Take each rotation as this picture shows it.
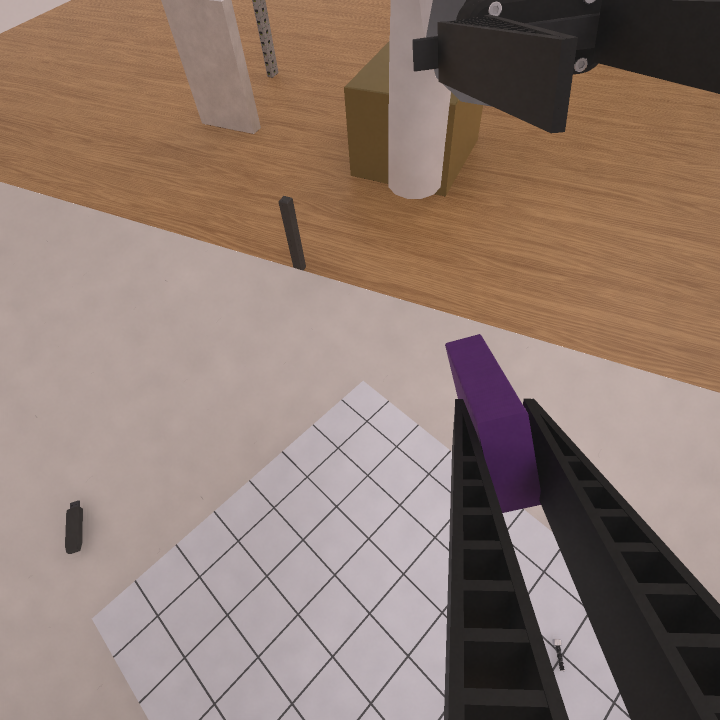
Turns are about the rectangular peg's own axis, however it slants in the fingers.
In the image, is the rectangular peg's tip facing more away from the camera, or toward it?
away
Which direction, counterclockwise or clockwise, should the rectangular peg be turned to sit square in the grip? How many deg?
clockwise, 15°
